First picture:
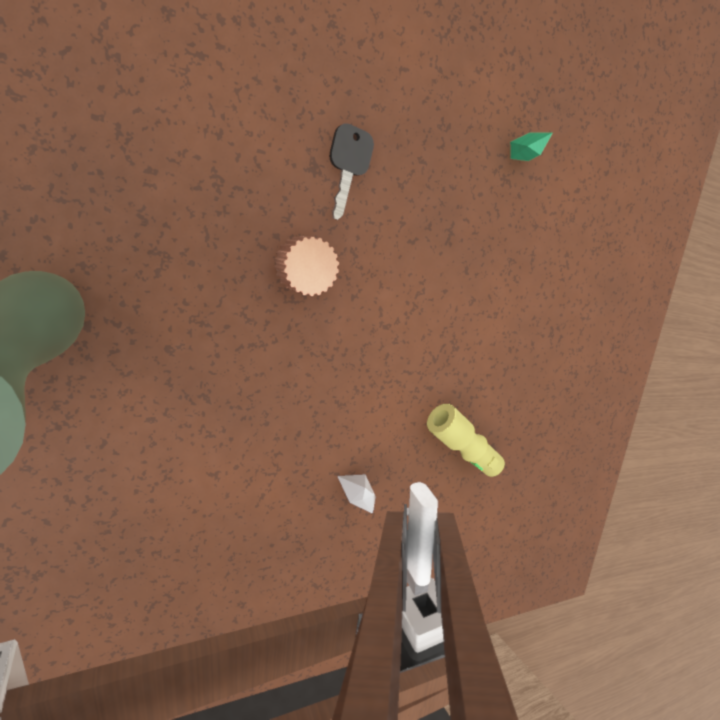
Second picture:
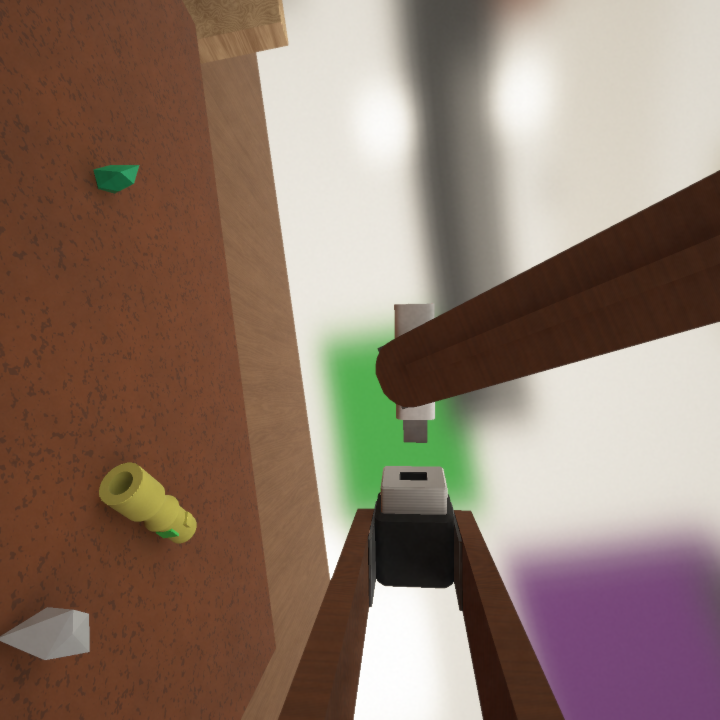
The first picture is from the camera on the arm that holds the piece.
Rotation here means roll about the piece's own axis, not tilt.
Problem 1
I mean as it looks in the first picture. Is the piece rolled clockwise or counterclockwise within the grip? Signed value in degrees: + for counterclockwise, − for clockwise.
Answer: 26
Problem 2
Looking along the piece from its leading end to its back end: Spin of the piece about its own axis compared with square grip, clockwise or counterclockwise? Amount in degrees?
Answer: clockwise, 26 degrees
